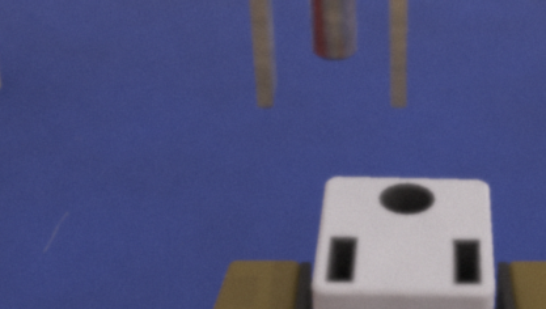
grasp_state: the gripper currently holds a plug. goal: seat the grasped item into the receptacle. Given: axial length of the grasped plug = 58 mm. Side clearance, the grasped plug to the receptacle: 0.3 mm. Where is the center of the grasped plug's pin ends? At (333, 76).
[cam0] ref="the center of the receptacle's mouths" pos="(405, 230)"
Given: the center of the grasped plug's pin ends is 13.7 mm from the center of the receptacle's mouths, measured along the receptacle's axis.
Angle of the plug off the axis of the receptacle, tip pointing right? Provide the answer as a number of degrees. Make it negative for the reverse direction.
0
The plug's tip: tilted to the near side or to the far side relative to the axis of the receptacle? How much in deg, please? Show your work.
If it were straight, the plug would be seen about 61° from end-on
It's seen about 67° from end-on
Its back end leans 67 - 61 = 6° to the far side, so its tip points to the near side
Answer: near side, 6 degrees
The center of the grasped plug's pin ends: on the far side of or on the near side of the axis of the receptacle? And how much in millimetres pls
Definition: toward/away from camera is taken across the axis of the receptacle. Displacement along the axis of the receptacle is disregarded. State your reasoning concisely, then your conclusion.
Tip at (333, 76), receptacle at (405, 230)
Gap along the axis ≈ 13.7 mm
Pushed straight in, it lands at (338, 188)
Its miss has a component of 42.9 px to the far side
Scale that way ≈ 5.36 px/mm
Offset = 42.9 / 5.36 = 8.0 mm
Answer: far side, 8.0 mm
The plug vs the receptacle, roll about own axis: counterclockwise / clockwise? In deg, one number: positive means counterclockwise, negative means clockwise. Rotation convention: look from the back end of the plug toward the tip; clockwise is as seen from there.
4
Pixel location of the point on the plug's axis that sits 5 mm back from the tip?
(332, 28)
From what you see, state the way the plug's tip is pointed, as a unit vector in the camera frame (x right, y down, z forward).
[-0.05, 0.83, 0.56]
